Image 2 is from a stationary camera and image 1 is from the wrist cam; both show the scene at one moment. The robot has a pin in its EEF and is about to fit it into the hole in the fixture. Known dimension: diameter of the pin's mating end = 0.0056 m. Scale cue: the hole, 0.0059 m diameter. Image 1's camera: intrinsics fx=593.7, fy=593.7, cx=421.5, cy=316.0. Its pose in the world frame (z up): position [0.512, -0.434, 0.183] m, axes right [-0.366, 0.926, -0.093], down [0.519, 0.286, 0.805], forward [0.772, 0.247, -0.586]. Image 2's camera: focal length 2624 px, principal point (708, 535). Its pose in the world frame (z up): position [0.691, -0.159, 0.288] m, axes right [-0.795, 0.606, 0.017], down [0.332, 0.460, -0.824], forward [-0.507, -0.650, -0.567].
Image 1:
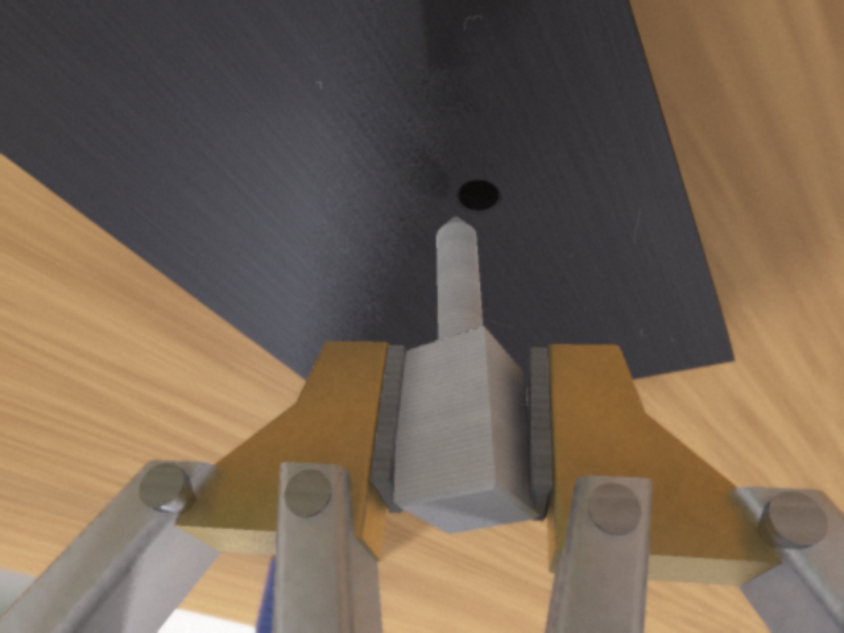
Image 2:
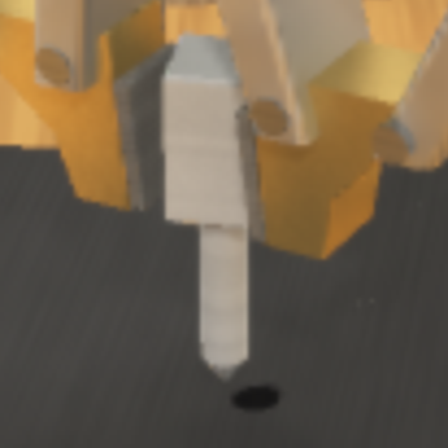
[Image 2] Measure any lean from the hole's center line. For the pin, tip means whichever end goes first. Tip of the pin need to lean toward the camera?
Yes
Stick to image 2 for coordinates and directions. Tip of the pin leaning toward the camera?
No
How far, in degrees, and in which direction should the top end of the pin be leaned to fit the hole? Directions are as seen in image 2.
4° to the left
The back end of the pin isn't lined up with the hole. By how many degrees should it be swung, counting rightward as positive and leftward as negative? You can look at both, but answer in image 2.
-4°
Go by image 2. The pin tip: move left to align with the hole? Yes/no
no
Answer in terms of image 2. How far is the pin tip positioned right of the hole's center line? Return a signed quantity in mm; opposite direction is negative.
-3.6
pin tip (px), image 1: (455, 219)
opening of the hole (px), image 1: (478, 197)
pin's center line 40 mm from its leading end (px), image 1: (467, 488)
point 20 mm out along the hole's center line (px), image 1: (472, 307)
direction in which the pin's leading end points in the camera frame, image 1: [0.00, -0.80, 0.59]
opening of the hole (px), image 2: (256, 396)
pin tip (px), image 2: (225, 376)
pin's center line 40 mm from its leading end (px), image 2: (221, 79)
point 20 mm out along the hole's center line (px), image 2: (243, 250)
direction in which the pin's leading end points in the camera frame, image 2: [-0.10, 0.80, 0.60]
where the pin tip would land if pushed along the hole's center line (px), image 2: (227, 396)
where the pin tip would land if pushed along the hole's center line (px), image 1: (456, 206)
